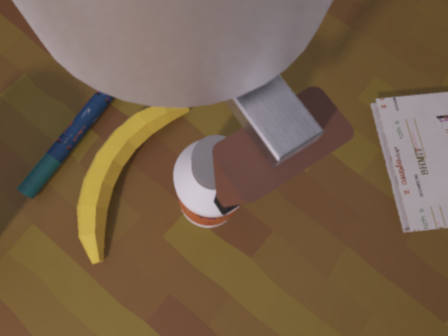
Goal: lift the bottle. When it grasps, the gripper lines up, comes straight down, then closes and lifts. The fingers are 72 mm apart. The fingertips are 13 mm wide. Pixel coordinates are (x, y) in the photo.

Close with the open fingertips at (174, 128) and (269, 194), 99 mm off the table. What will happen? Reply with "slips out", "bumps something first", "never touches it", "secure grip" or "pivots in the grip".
secure grip
